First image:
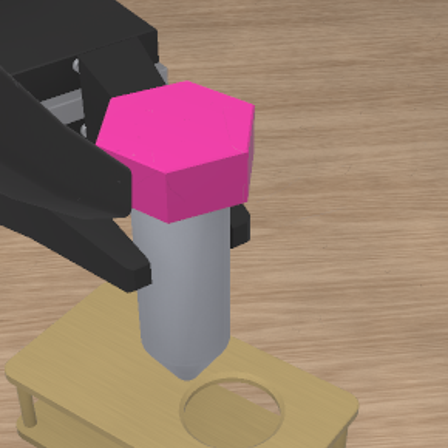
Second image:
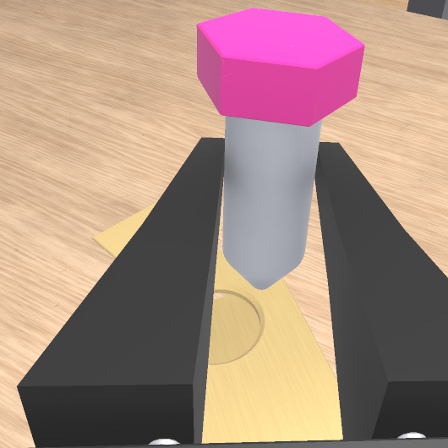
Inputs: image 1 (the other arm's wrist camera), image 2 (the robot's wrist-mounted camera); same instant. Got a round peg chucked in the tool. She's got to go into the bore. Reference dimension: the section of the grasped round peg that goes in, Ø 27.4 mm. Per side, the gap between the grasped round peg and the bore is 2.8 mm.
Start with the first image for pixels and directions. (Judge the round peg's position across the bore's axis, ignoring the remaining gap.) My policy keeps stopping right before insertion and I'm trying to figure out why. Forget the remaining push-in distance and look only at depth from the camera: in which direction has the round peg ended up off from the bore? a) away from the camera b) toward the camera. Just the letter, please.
b
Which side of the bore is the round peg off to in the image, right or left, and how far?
Left, 14 mm
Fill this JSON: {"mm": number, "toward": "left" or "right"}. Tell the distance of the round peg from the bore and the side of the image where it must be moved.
{"mm": 14, "toward": "right"}
